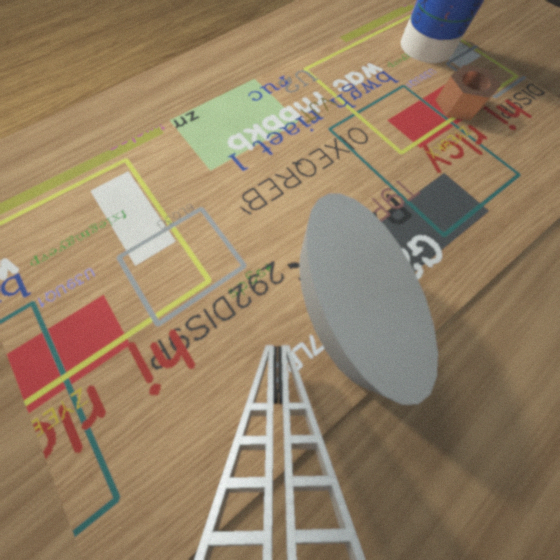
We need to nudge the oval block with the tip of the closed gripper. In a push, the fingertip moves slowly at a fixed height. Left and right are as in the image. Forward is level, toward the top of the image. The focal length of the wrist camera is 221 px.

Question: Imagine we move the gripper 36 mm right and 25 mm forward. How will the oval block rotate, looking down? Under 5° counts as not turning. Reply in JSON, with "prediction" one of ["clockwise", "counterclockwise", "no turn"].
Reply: {"prediction": "no turn"}
